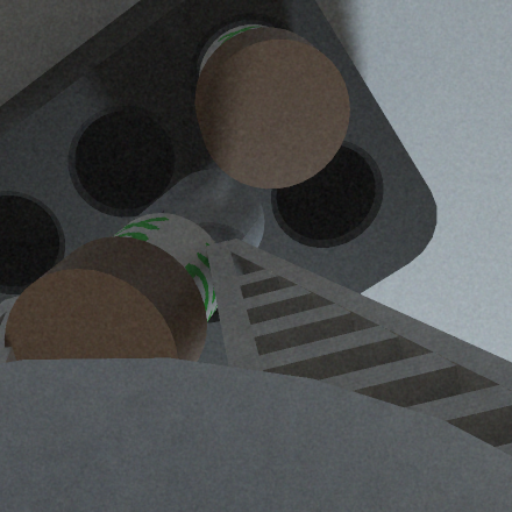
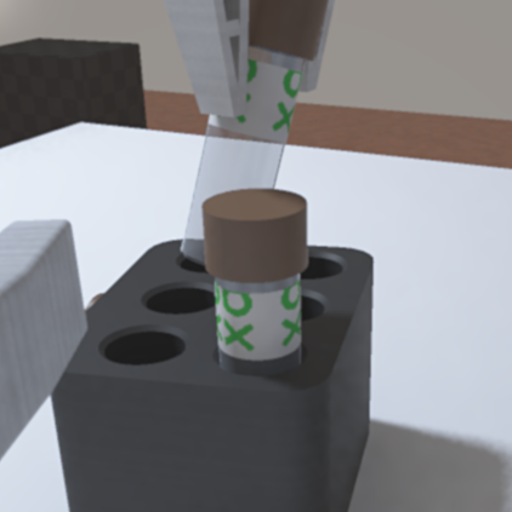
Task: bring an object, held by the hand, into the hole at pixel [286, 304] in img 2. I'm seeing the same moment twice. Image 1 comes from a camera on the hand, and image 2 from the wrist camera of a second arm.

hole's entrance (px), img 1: [124, 162]
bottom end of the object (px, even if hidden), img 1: [214, 219]
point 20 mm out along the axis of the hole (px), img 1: [123, 192]
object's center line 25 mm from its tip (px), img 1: [177, 260]
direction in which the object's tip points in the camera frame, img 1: [0.31, -0.36, 0.88]
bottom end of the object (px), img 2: [217, 261]
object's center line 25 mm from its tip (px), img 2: [240, 161]
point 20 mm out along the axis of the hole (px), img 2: [285, 231]
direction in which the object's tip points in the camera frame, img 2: [-0.23, 0.93, 0.29]
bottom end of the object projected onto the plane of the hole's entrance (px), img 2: [220, 315]
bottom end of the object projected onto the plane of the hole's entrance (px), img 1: [208, 196]

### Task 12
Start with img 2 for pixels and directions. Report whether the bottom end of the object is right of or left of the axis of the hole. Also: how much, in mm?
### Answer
17.0 mm left

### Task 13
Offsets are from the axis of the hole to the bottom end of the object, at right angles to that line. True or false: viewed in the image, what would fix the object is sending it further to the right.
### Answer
True

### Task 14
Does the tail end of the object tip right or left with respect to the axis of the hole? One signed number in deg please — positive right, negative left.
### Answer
+16

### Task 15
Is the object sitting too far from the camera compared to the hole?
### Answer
No

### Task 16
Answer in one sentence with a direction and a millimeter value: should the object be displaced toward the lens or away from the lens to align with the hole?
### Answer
It should be displaced 5.1 mm away from the lens.

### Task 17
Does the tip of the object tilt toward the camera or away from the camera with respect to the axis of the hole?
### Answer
toward

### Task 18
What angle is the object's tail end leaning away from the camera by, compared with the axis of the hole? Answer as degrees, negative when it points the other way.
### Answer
+10

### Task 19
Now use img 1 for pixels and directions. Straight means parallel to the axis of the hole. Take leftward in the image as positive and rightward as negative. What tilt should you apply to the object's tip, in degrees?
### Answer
18°
